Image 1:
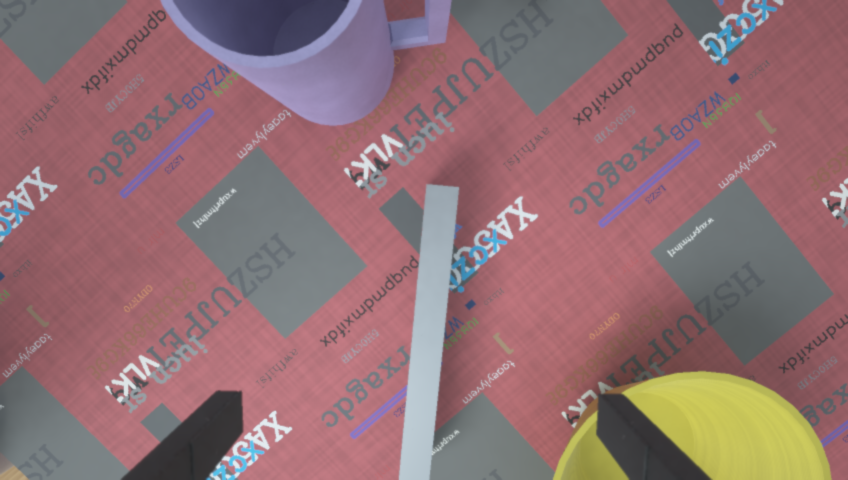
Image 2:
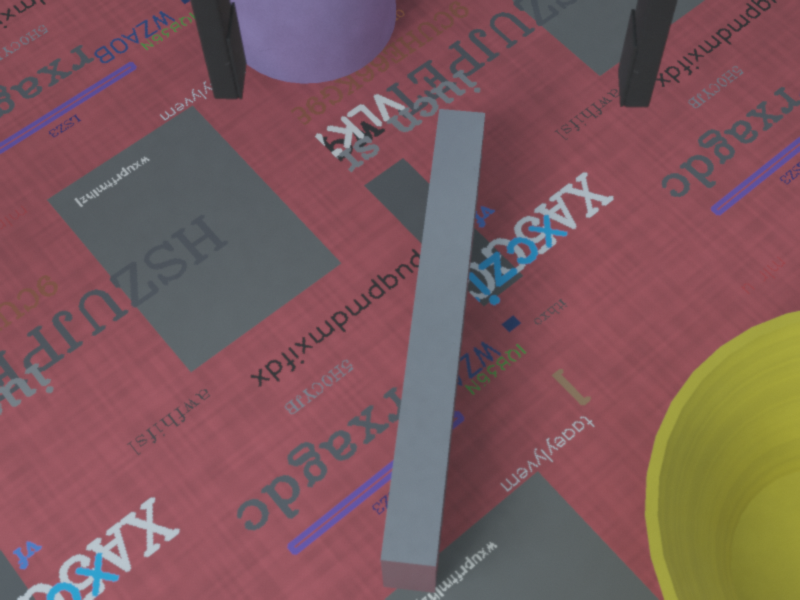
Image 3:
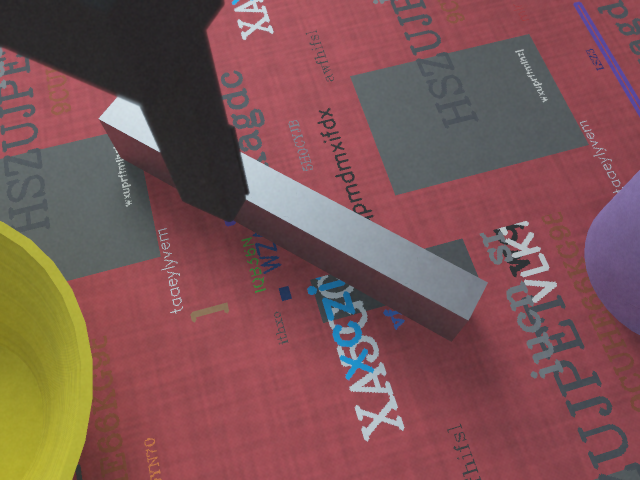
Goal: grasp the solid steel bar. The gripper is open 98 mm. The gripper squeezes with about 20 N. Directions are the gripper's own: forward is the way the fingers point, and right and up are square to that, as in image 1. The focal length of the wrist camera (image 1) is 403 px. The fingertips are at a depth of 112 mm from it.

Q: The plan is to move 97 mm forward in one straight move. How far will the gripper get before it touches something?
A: All the way

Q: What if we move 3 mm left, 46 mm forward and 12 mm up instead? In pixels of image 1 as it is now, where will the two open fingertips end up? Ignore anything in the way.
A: [285, 318] and [538, 321]

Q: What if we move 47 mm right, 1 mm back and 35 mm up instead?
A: [412, 288] and [778, 292]
